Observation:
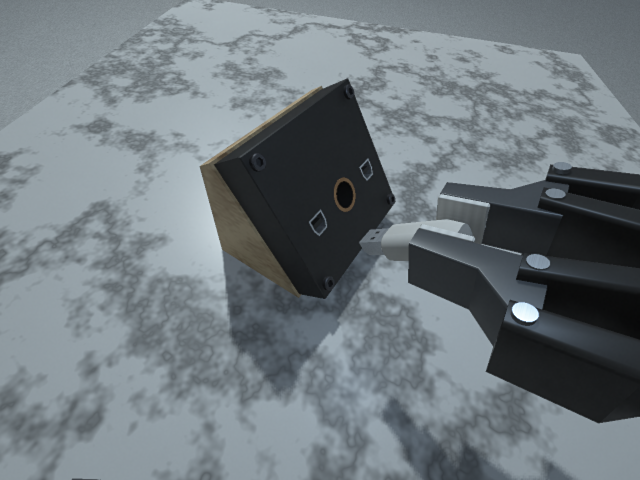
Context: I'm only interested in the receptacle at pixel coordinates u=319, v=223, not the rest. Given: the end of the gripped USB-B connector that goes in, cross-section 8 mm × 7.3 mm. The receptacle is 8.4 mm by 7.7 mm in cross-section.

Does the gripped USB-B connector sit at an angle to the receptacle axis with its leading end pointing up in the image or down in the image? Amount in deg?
3° down

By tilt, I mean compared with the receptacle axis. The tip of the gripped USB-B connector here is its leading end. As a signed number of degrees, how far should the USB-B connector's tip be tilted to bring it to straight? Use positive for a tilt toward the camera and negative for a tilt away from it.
+9°

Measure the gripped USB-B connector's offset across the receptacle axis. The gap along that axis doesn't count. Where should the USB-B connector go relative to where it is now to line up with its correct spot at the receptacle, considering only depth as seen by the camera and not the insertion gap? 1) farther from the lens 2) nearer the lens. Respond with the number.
1

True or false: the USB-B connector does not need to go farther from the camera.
False

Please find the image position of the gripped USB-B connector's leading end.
(368, 243)

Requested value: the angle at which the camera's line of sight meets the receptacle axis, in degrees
46

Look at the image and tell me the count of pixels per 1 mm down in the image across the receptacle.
2.1

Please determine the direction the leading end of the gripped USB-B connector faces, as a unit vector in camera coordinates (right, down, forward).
[-0.61, 0.04, 0.79]

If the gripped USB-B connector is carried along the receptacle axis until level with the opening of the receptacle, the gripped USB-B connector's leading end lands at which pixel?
(312, 241)
